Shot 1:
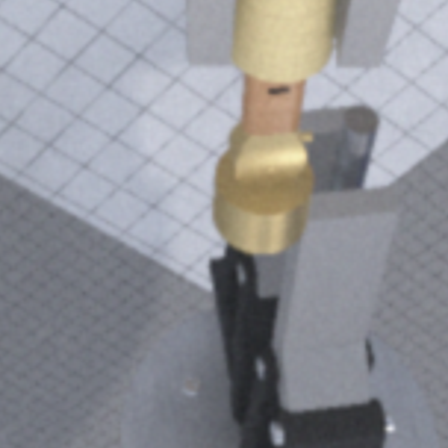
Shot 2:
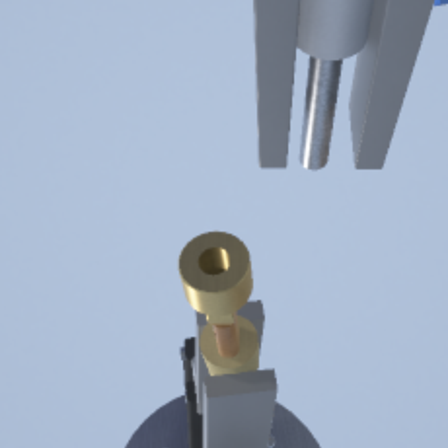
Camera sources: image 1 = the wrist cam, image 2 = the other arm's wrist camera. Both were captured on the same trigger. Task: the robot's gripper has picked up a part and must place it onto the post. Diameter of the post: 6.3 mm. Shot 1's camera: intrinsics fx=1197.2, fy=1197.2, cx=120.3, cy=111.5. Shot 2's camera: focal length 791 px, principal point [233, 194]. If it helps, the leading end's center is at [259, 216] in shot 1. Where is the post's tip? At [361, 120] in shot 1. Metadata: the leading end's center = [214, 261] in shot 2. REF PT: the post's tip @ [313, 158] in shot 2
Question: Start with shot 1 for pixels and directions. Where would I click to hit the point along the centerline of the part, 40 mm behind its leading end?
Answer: [279, 35]
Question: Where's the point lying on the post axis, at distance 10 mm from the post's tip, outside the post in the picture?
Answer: [369, 83]
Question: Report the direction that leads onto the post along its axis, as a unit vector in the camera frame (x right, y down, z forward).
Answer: [0.02, 0.62, 0.79]
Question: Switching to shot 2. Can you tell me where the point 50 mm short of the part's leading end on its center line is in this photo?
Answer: [232, 360]
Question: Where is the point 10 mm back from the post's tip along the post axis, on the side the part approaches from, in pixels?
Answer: [310, 186]
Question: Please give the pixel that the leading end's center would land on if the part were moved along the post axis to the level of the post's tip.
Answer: [213, 245]
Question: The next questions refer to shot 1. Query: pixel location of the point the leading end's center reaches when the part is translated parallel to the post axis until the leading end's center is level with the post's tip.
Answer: [256, 236]
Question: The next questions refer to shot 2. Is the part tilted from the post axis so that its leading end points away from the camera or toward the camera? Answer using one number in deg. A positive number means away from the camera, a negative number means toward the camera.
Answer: -1
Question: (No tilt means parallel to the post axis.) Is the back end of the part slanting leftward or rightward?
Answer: It slants rightward.
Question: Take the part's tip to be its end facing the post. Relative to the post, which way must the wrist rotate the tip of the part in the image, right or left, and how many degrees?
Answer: Right, 4 degrees
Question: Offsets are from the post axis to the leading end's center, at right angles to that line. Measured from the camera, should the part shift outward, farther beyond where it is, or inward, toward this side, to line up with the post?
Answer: Outward
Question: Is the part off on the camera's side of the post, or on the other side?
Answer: the camera's side
